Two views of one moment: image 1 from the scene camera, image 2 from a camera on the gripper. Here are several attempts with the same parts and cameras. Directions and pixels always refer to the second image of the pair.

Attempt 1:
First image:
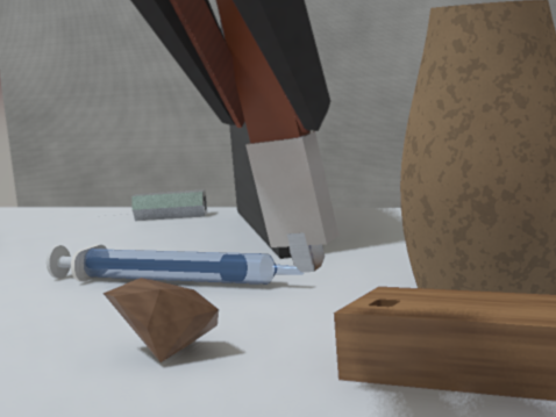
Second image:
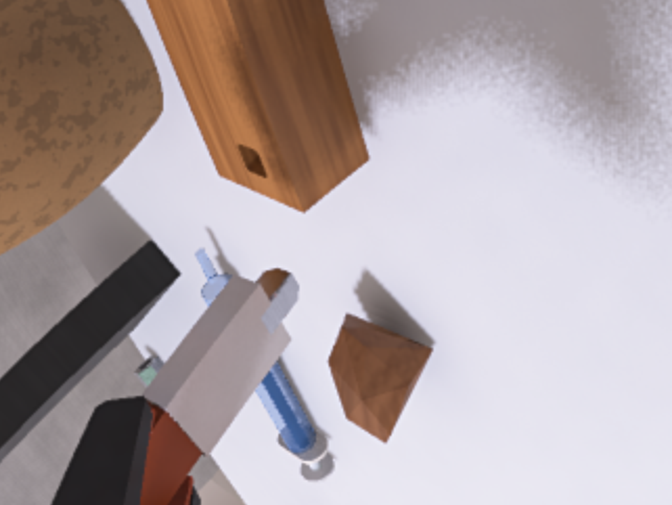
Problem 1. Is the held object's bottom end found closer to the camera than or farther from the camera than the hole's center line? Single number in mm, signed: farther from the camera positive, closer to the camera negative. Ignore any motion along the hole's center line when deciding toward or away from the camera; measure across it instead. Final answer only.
-12.3
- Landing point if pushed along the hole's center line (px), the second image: (343, 228)

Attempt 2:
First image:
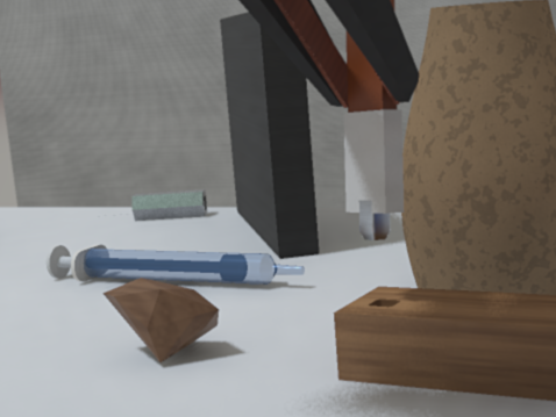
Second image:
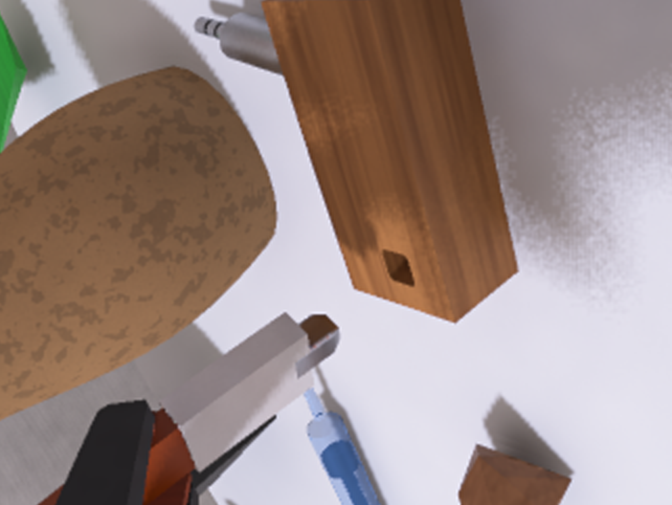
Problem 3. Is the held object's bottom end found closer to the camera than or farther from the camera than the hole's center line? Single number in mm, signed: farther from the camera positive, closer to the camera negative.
1.5
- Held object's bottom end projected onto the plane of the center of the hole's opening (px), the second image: (398, 275)
